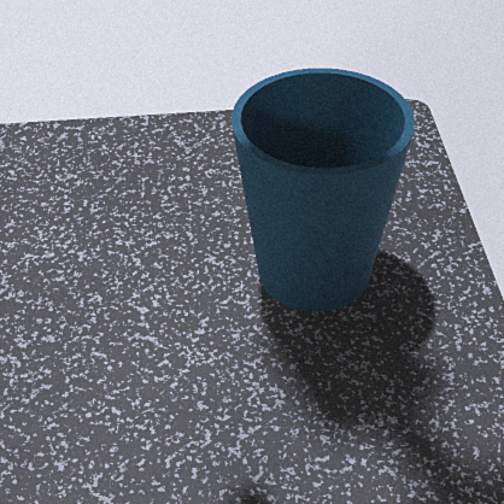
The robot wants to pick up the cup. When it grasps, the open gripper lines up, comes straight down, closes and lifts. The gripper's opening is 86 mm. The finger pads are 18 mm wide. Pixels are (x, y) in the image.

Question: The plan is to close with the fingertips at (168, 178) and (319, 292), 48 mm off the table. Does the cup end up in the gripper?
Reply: No.
